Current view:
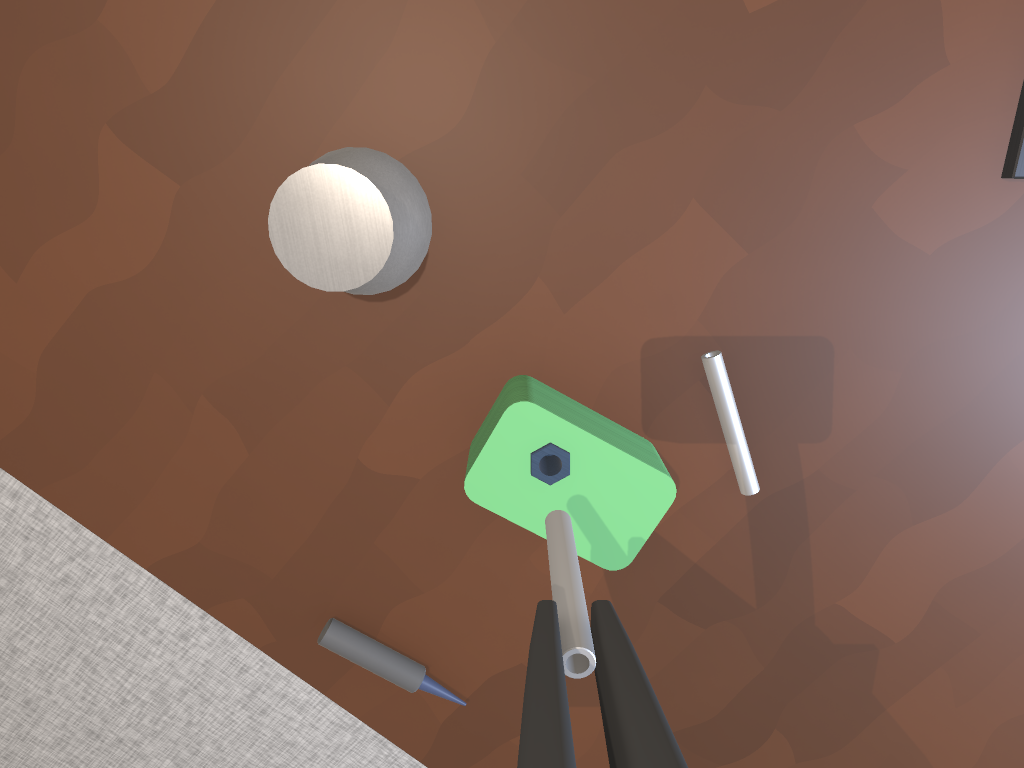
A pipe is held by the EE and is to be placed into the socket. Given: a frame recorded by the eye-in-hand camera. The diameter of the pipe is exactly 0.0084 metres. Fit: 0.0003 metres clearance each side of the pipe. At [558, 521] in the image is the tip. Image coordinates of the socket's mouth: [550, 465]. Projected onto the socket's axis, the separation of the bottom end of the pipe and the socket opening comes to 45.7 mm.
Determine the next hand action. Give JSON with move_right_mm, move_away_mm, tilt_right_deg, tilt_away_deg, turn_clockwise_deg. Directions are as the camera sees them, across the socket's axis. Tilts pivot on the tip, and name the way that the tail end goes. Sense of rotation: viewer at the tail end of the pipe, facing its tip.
{"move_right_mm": 0.1, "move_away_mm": -0.1, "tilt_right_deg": 0, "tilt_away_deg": 0, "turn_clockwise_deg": 0}
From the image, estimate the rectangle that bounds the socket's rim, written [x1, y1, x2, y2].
[539, 454, 562, 475]
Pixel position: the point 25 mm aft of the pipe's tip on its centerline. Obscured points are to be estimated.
[563, 563]
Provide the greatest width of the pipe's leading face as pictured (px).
26
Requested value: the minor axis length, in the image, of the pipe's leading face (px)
23
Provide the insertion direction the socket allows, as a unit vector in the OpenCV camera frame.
[0.00, -0.28, 0.96]
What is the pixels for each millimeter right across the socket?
2.6
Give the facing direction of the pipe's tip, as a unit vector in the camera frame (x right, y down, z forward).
[0.00, -0.28, 0.96]
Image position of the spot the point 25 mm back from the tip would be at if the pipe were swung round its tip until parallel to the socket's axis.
[563, 563]
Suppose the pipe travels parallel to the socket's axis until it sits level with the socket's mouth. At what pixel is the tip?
[550, 465]
